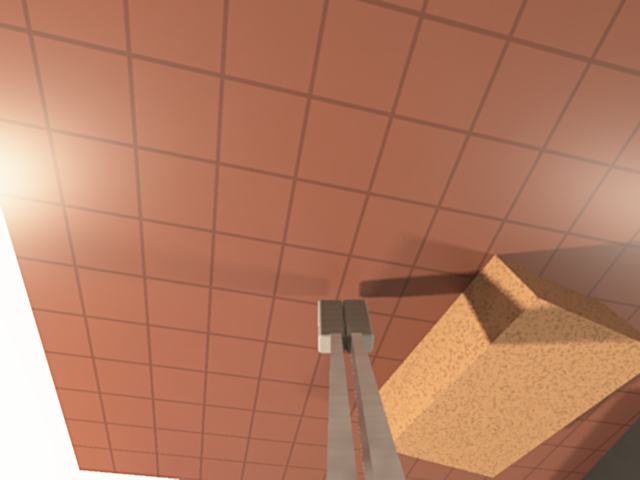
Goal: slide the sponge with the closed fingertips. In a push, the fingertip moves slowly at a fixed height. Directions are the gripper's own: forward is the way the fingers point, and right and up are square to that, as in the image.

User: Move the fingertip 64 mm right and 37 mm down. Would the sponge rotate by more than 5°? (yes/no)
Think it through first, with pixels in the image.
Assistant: The push goes from (341, 307) to (476, 368).
In the image, it goes mostly right.
The center of mass is at (493, 378). Projected to the push's height, it's at (489, 371).
The push's line passes through the center of mass.
Pushing right, through the center of mass, slides it with almost no turn.
Answer: no
